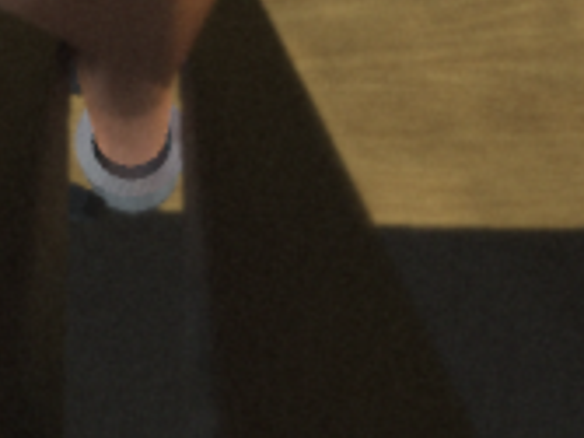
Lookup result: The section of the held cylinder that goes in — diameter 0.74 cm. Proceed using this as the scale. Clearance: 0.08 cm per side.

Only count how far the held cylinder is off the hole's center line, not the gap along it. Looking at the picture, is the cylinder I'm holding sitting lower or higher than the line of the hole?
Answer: lower

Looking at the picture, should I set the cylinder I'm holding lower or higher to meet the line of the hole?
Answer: higher

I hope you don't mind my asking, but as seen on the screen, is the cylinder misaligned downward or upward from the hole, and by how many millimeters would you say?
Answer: Downward, 0.7 mm
